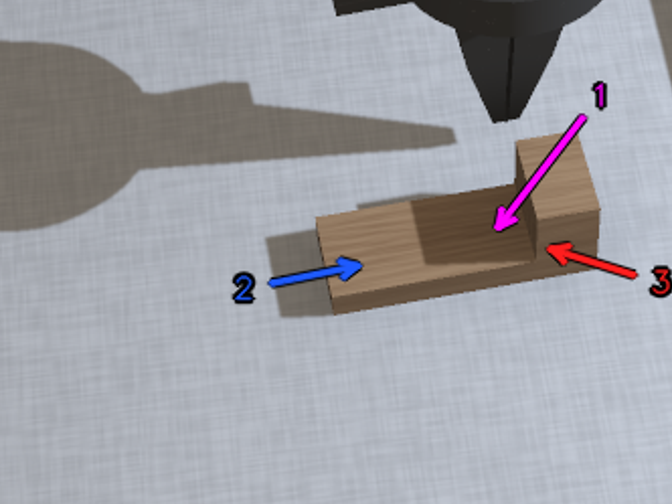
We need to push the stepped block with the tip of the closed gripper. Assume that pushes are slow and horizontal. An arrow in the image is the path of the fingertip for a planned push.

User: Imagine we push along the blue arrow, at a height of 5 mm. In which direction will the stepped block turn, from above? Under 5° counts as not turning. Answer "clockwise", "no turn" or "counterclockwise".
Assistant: no turn
